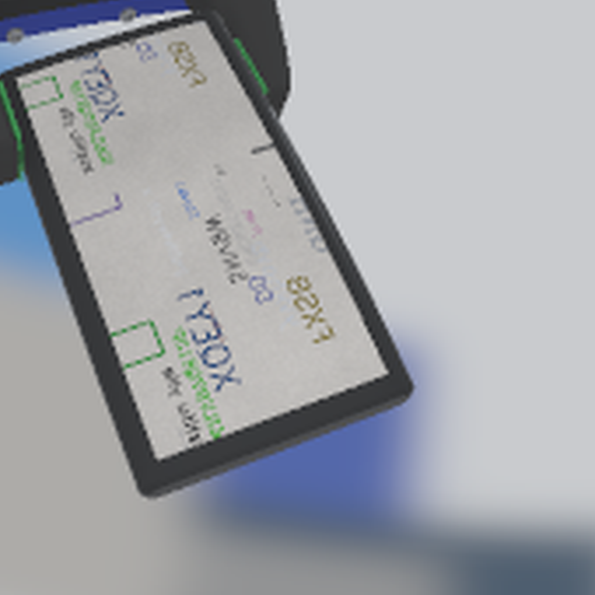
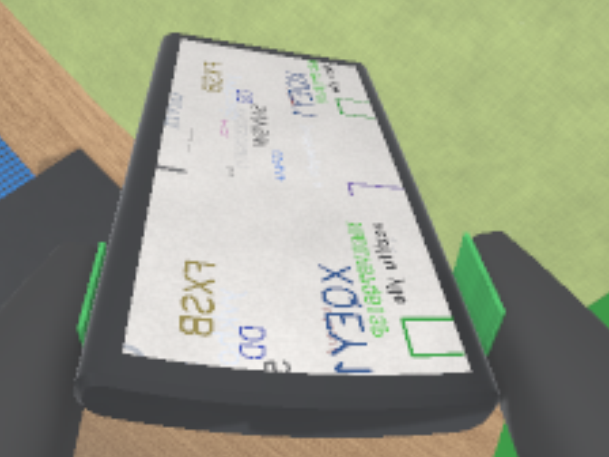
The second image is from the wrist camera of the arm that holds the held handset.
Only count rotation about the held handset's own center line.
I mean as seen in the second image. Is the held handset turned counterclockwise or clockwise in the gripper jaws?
Clockwise
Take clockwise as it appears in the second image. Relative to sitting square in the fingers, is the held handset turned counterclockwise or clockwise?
Clockwise
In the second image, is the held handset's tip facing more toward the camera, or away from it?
Away
